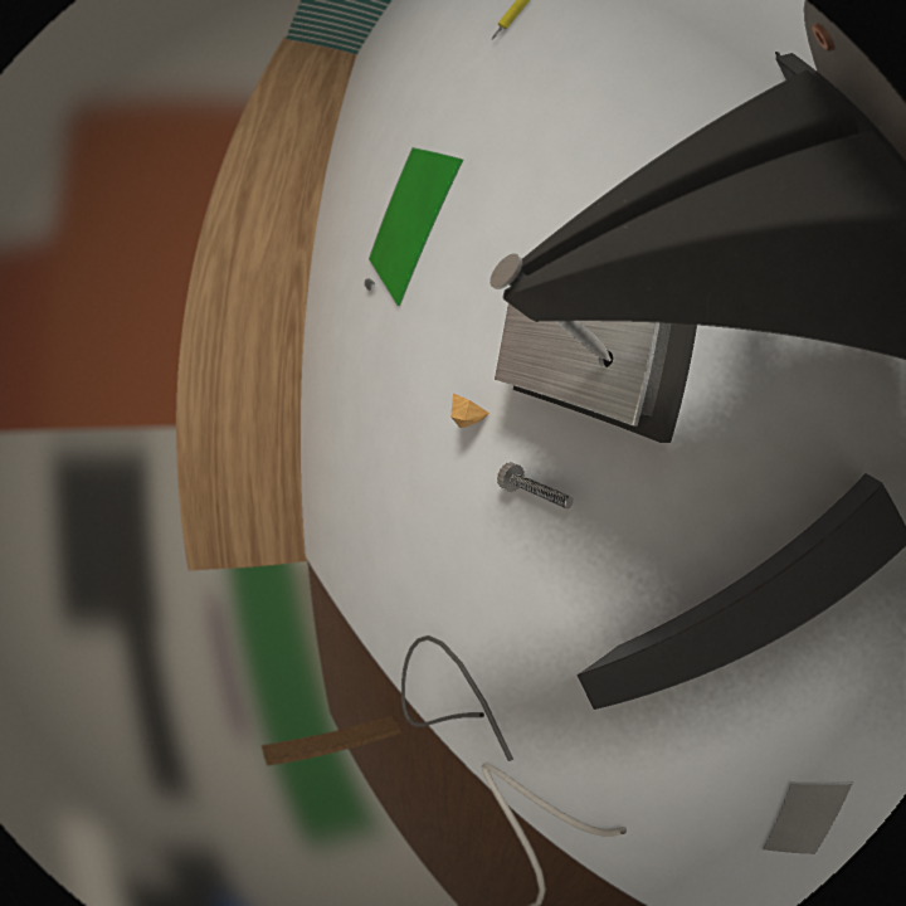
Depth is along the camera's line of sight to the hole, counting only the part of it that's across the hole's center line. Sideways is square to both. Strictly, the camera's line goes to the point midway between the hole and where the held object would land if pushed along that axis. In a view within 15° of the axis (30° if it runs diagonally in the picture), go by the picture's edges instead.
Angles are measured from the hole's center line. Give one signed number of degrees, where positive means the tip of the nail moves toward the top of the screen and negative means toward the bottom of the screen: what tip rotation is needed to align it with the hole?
17.7
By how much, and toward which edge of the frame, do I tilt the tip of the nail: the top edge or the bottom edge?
17.7° toward the top edge
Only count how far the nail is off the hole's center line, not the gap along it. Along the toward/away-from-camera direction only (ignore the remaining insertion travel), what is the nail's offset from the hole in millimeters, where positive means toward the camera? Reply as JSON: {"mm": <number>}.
{"mm": 2.7}
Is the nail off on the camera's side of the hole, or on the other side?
the camera's side
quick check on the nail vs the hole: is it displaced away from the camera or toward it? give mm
toward the camera, 2.7 mm
